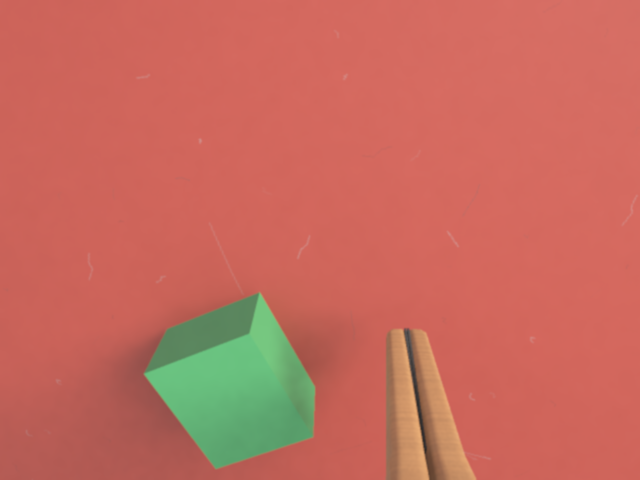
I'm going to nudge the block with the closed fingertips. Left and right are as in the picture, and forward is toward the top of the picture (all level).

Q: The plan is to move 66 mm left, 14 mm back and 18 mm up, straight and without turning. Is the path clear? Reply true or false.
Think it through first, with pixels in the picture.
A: Path of the gripper's tip: (405, 333) to (152, 420)
Height above the table: 17 mm to 35 mm
Nothing is in the way.
Answer: true
